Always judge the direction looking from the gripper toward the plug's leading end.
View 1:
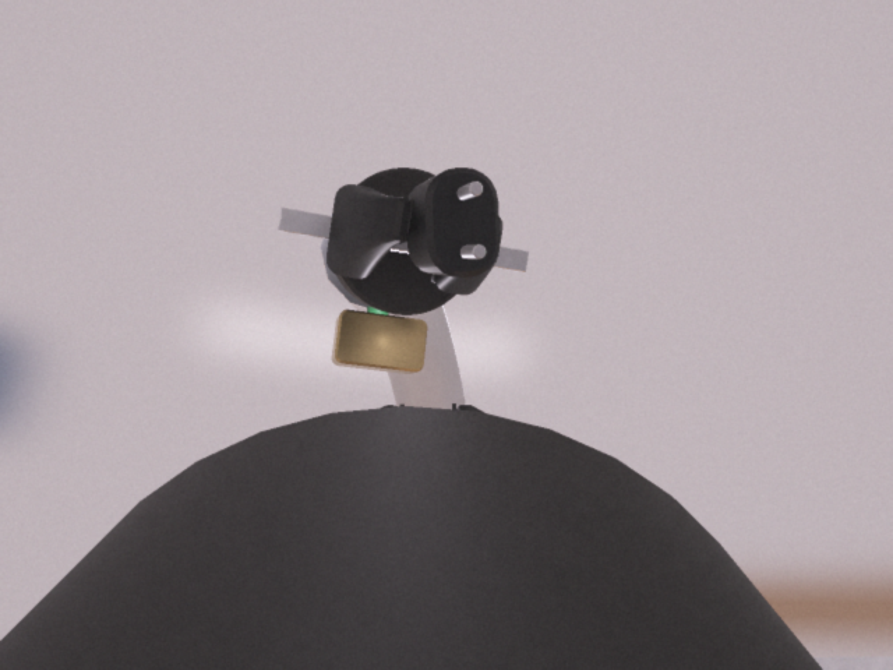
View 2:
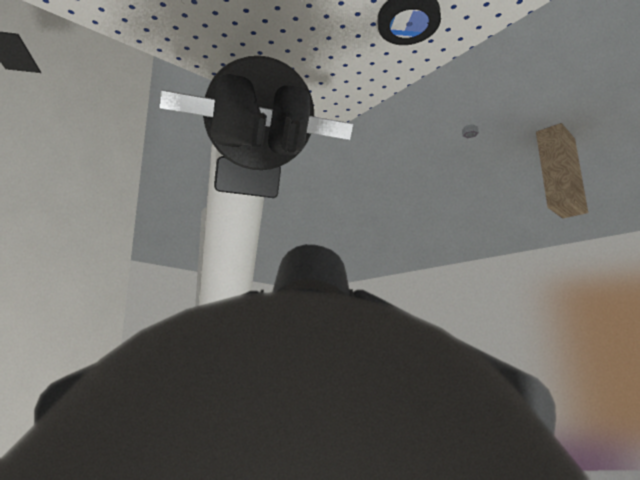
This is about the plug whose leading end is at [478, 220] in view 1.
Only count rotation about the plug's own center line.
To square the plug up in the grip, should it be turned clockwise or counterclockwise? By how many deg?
13° counterclockwise
